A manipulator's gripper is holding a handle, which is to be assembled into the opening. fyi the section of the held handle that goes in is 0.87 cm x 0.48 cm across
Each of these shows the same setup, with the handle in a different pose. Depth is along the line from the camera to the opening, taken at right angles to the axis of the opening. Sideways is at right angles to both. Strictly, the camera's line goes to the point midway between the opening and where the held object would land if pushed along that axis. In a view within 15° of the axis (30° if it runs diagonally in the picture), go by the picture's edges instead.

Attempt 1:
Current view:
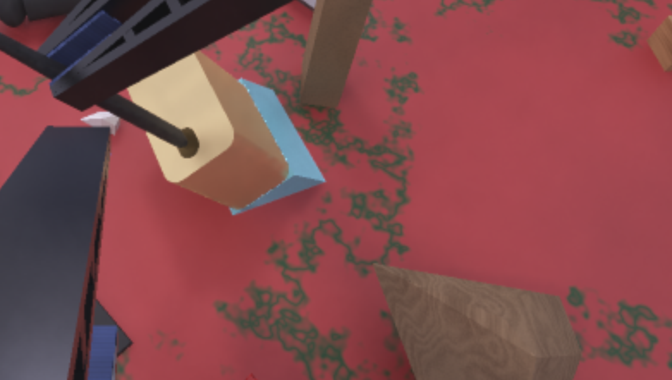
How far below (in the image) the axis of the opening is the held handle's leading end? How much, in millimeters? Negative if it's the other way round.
0

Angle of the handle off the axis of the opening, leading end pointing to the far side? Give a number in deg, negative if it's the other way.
0

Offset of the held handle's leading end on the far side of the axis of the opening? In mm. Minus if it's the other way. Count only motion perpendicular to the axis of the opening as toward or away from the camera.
0
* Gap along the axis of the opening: 3 mm

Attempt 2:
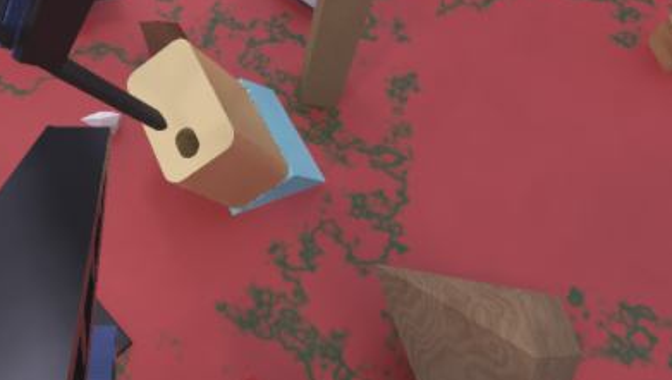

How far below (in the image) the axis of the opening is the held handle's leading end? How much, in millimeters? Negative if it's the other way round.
-2

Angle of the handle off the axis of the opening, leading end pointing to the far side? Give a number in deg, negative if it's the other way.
0

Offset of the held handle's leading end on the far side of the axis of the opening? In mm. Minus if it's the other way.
-1
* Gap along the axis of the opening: 20 mm
